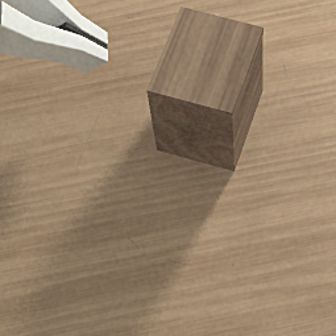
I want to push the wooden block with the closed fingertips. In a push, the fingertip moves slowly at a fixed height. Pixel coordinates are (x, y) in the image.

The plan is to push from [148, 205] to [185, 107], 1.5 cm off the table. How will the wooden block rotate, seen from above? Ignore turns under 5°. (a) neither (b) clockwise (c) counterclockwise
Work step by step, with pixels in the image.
In the image, it goes mostly up.
The center of mass is at [208, 90]. Projected to the push's height, it's at [209, 108].
The push's line passes left of the center of mass.
Pushing up, left of the center of mass, turns it clockwise.
Answer: b
